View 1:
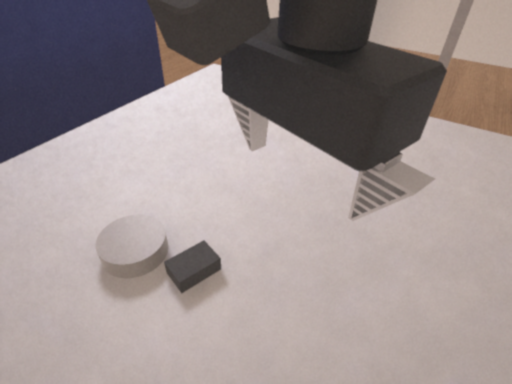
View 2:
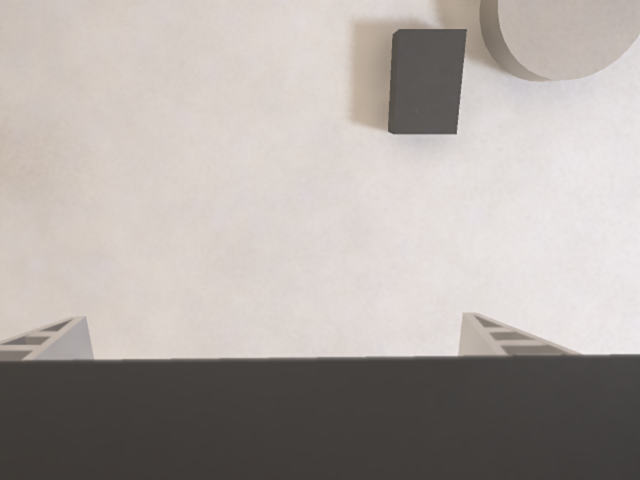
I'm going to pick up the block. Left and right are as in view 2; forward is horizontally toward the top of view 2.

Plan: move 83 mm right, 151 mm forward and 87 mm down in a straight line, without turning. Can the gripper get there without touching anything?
Yes.
